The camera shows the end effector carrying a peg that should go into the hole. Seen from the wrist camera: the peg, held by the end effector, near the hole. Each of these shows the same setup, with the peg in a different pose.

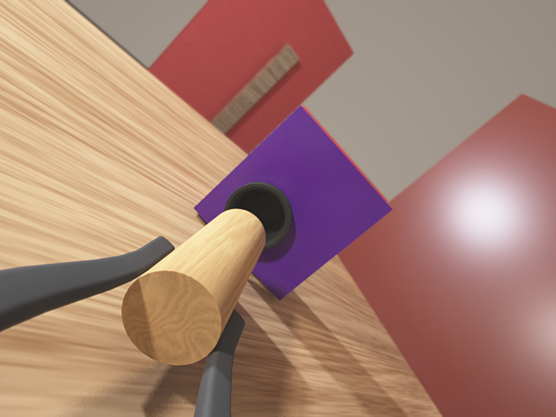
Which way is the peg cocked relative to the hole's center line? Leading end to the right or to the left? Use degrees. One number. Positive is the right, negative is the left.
0

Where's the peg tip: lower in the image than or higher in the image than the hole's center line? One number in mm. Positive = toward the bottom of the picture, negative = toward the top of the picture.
+5

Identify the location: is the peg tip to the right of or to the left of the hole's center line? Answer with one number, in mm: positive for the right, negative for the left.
-6

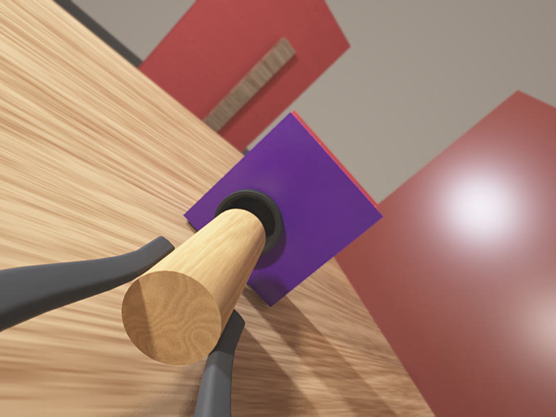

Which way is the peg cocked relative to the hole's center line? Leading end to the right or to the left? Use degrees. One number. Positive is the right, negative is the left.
0

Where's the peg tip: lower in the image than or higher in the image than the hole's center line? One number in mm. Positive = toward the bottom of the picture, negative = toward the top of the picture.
0

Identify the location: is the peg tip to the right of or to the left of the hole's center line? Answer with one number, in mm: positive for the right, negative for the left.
0

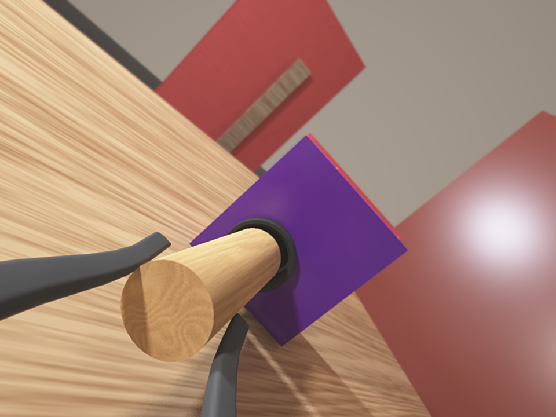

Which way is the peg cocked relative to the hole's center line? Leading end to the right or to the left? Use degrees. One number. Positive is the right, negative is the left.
+4

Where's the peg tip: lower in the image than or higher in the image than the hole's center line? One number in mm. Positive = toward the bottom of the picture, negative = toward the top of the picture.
-2

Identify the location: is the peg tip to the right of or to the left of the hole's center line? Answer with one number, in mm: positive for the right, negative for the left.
-1

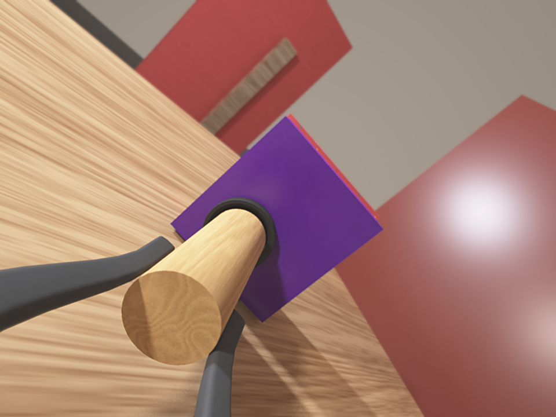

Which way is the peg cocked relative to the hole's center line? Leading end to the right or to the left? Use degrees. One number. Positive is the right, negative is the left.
0

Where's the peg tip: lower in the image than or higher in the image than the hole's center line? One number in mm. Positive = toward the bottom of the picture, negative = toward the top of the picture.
-3

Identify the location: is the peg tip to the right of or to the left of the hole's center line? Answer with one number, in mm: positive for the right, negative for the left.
+3

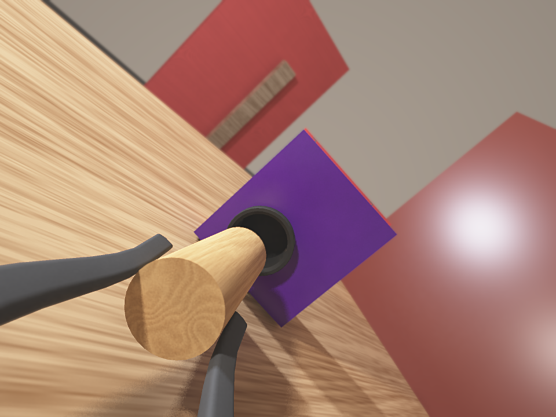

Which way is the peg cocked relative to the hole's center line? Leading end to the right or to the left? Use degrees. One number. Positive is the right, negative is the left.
0

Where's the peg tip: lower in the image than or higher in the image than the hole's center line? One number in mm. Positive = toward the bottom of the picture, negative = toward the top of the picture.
+2

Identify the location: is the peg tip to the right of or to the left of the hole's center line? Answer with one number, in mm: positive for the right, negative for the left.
-8

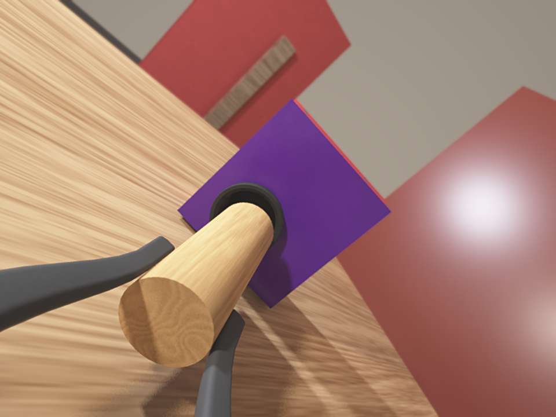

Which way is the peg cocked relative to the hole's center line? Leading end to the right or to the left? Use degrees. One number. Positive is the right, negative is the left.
+4

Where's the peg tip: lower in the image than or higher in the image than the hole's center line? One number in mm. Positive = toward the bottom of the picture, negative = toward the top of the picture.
+2

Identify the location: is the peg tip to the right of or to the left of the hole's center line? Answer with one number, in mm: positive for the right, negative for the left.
+3

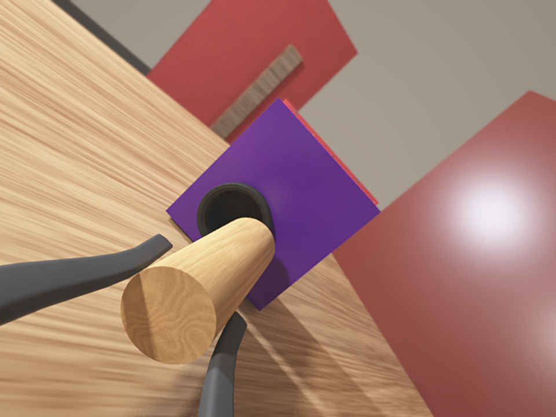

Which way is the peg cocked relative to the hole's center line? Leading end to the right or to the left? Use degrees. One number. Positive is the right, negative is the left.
+3

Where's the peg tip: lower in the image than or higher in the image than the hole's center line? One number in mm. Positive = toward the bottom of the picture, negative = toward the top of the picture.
+12

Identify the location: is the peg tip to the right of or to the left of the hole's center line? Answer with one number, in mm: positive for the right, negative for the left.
+11

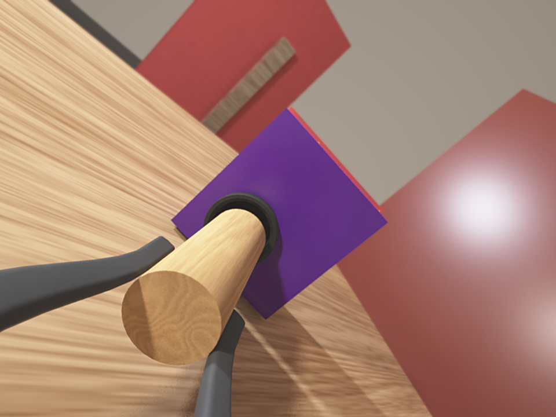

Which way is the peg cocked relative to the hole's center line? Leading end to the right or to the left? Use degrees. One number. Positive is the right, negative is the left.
0

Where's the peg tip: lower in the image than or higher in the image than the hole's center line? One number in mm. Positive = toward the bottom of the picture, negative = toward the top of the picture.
+1

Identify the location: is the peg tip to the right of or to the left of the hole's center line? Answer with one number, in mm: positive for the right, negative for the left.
+1
